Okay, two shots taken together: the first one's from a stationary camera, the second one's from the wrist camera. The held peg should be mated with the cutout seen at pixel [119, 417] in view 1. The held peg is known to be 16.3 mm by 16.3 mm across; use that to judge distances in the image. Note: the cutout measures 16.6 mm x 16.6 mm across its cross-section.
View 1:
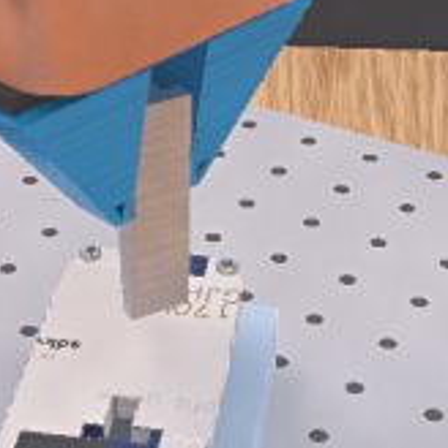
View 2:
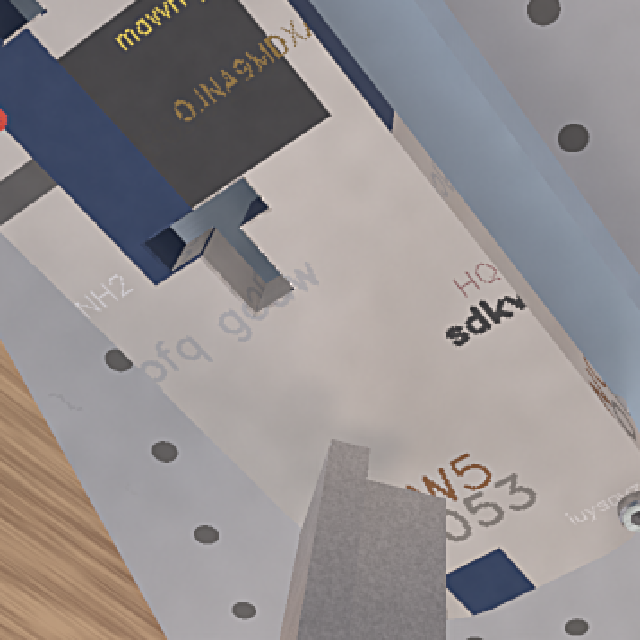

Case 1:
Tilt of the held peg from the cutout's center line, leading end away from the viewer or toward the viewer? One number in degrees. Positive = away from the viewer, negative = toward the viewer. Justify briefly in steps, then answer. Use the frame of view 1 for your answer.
Leading end at (145,294)
30 mm back along its center line: (144,196)
If it were straight, that would be at (144,196)
The difference has a component of 0.0 px toward the viewer
At about 2.18 px/mm, that's 0.0 / 2.18 = 0.0 mm
Its tail end leans asin(0.0 / 30) = 0° that way
Answer: 0
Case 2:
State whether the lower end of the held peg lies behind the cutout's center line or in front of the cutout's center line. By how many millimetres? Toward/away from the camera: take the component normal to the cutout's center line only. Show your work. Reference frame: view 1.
View 1: leading end at (145,294), cutout at (119,417)
View 2: leading end at (377,502), cutout at (234,258)
Let g be the gap along the axis, d the offset away from view 1's camera, and s the offset to the right in view 1
s ≈ 6.9 mm
In view 1 it looks 31.2 mm out along the axis: 0.76 g + 0.65 d - 0.01 s = 31.2
In view 2 it looks 28.9 mm across the axis (right is positive): 0.95 d - 0.32 s = 28.9
Solving: g = 13.1 mm, d = 32.7 mm
Answer: 32.7 mm behind
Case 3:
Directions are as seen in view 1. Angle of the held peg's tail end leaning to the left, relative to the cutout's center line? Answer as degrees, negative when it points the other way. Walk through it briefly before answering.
Leading end at (145,294)
30 mm back along its center line: (144,196)
If it were straight, that would be at (144,196)
The difference has a component of 0.0 px to the left
At about 4.08 px/mm, that's 0.0 / 4.08 = 0.0 mm
Its tail end leans asin(0.0 / 30) = 0° that way
Answer: 0
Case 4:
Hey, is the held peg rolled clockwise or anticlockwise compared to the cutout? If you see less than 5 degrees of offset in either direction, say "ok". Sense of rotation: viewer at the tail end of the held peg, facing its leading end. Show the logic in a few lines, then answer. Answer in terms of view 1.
Across its leading end, its midline runs from (117,303) to (173,286)
Matched to the cutout, that would run from (114,291) to (177,298)
So it's rolled about 38° anticlockwise
Answer: anticlockwise
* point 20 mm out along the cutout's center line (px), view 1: (118,353)
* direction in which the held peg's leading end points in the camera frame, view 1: [0.01, 0.82, 0.58]
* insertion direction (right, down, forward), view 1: [0.01, 0.82, 0.58]
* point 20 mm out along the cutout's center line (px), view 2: (189,358)
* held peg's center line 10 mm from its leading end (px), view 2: (370,572)
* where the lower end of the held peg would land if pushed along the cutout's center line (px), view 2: (384,426)
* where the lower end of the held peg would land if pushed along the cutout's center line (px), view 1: (146,335)
